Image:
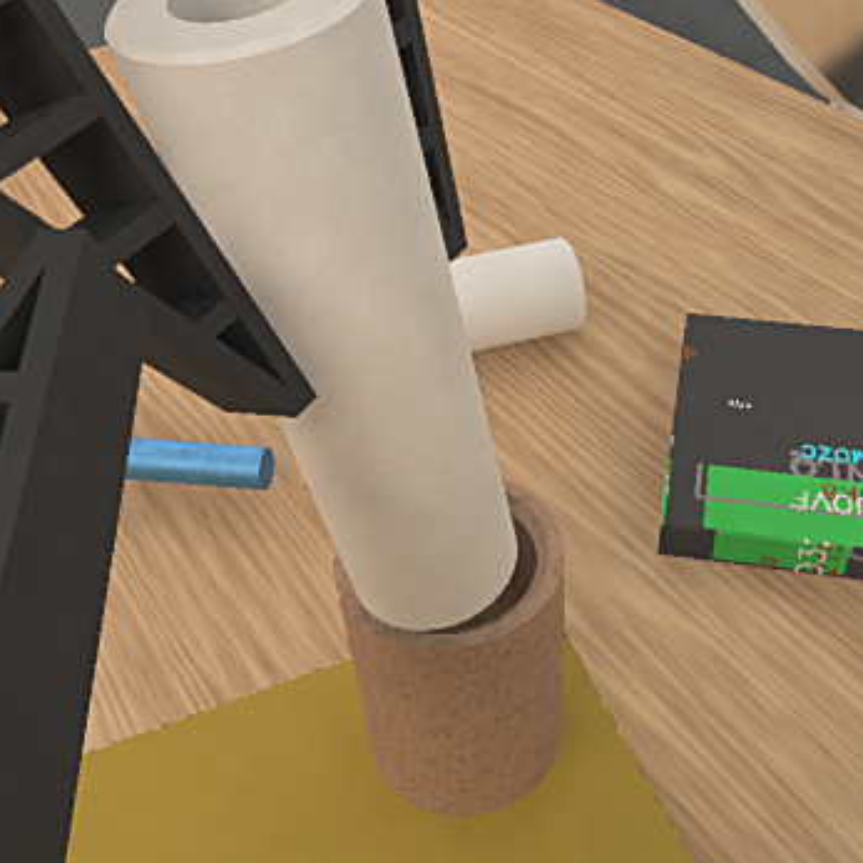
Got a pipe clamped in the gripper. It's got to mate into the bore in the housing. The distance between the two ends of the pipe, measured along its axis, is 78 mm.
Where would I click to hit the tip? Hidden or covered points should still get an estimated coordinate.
(434, 557)
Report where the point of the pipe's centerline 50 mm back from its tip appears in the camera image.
(332, 260)
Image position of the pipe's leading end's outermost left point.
(352, 574)
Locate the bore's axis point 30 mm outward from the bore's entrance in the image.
(432, 385)
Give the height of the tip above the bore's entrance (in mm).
2.7 mm
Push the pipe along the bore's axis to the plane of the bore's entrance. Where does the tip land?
(436, 570)
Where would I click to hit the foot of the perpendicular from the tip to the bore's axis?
(448, 539)
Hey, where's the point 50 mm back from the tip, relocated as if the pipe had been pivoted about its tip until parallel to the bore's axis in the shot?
(396, 233)
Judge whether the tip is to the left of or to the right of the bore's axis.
Left
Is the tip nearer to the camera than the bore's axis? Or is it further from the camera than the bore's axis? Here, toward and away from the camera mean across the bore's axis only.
Nearer
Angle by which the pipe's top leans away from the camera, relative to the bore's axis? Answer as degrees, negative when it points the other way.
-4
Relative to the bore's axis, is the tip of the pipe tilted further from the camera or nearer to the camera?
Further
